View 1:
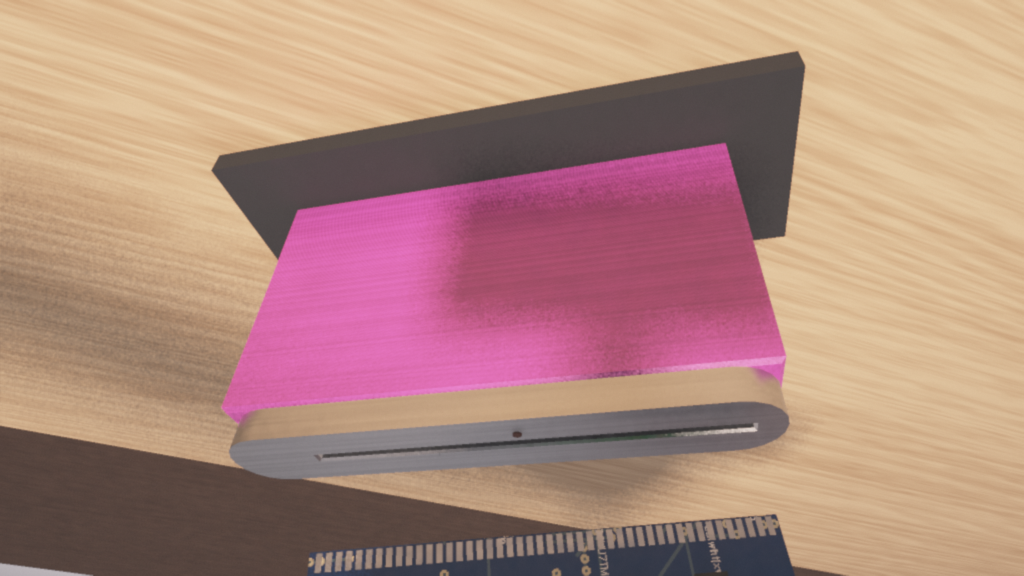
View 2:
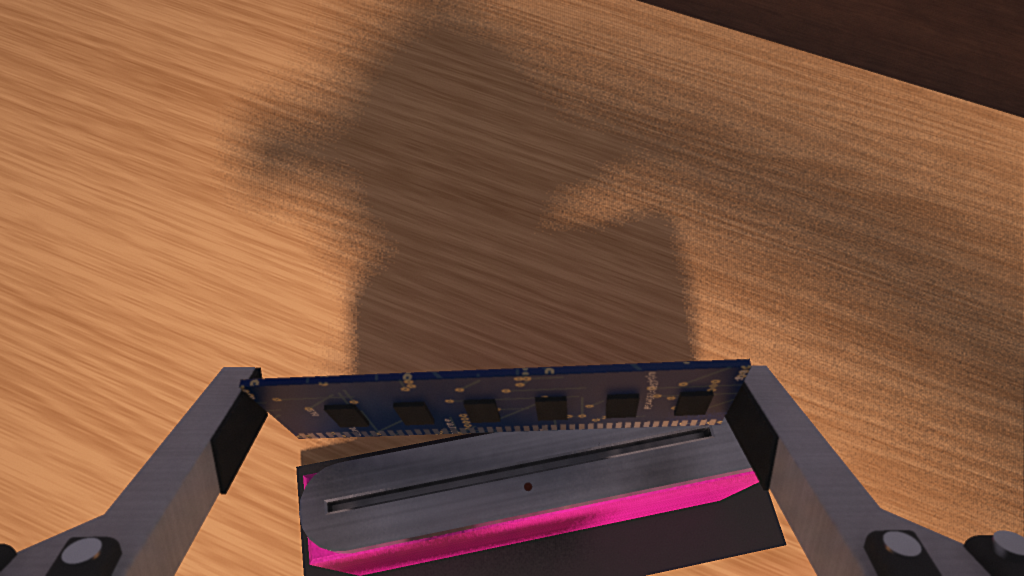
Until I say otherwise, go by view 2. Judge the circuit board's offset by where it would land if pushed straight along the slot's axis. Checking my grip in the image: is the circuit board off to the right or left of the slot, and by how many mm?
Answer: Left, 4.8 mm
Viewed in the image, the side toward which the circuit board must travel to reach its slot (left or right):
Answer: Right
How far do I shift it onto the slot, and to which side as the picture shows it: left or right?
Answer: 4.8 mm to the right
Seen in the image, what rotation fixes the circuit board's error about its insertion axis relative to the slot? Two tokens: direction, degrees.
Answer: anticlockwise 11
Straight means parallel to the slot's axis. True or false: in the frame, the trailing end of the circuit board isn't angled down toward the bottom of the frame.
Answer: True
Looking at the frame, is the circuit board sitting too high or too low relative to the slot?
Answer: Too high
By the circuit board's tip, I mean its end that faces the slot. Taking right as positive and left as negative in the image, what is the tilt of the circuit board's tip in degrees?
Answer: 6°
